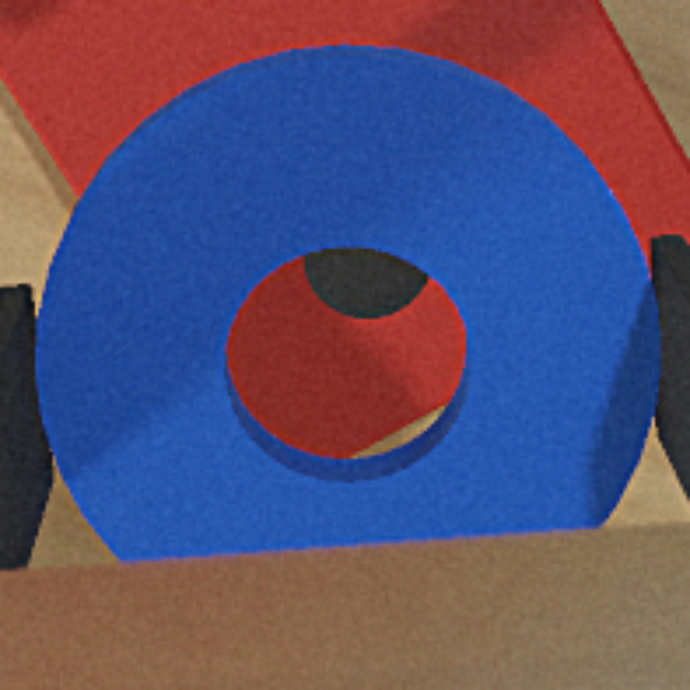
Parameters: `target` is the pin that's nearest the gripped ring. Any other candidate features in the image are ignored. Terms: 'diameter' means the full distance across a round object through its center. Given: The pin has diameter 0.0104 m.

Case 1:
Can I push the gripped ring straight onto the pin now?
Yes. It's lined up and straight, so guide it straight on.
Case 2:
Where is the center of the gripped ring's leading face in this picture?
(346, 345)
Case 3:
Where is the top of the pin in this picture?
(367, 256)
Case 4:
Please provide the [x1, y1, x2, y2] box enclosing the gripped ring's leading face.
[44, 46, 647, 622]
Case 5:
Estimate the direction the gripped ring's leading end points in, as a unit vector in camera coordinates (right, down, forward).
[0.01, -0.28, 0.96]
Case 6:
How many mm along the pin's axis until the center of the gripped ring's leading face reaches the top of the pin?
Unclear when looking along the axis: about 13 to 31 mm. A side view would help.
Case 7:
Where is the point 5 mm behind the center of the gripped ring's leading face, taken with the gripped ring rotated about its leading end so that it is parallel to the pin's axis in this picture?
(347, 366)
